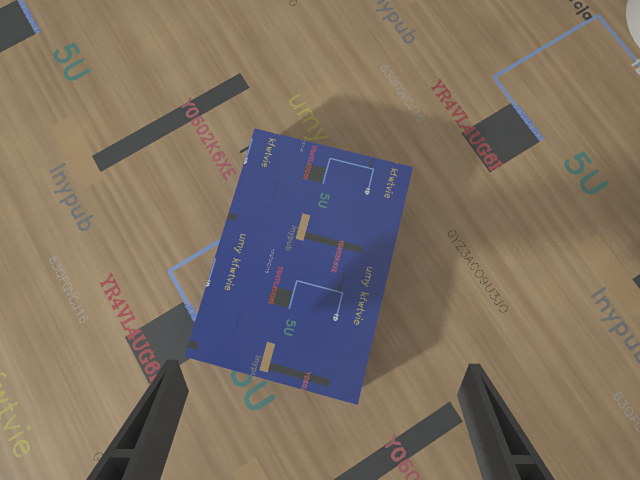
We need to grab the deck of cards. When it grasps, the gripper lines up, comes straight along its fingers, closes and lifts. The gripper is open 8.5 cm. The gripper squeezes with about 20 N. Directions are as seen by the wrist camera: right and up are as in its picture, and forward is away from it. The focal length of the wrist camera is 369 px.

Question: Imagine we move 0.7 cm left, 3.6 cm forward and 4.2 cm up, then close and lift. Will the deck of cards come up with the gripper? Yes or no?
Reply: Yes

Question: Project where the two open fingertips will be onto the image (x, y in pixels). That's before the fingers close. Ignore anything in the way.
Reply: (198, 238) and (409, 240)

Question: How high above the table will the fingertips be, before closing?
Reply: 1.7 cm

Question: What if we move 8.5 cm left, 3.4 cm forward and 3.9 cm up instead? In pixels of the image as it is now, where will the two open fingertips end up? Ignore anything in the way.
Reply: (1, 246) and (214, 248)

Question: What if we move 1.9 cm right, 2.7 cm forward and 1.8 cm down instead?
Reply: (259, 396) and (485, 399)

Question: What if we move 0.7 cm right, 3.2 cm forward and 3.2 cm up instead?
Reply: (230, 265) and (447, 267)

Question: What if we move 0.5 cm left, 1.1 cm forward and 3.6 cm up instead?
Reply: (181, 257) and (434, 260)

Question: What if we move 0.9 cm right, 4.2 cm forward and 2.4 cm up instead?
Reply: (241, 281) and (445, 283)

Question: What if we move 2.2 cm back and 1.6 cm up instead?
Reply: (150, 342) and (497, 346)
